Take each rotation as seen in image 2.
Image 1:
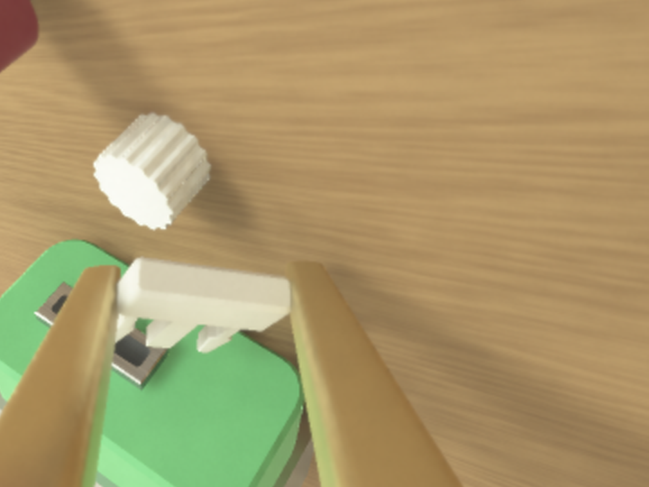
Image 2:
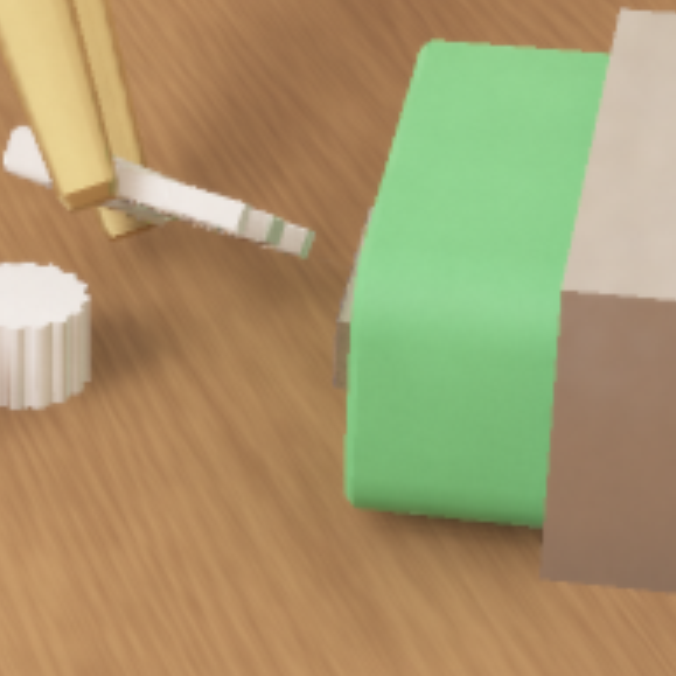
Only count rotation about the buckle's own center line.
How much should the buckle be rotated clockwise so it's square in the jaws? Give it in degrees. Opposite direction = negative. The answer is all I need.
2
